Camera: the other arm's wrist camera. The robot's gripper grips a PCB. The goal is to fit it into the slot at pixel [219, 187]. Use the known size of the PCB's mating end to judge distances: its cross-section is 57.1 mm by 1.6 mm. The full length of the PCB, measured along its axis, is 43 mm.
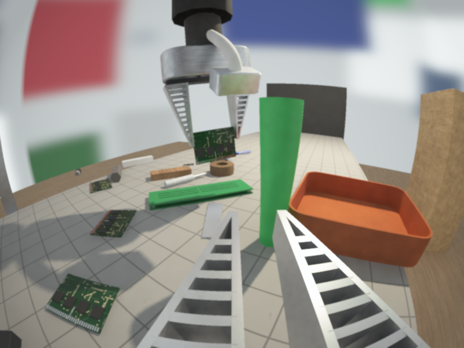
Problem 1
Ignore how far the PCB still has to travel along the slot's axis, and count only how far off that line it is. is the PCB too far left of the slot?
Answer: yes
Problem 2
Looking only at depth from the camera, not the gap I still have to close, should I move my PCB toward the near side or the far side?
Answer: Toward the far side.
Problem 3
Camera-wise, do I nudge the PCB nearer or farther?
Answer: farther
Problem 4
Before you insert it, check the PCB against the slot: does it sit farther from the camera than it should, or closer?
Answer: Closer
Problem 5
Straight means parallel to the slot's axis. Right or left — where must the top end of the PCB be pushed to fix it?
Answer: It must be pushed to the right.
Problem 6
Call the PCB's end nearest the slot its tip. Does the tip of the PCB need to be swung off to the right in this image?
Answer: No.
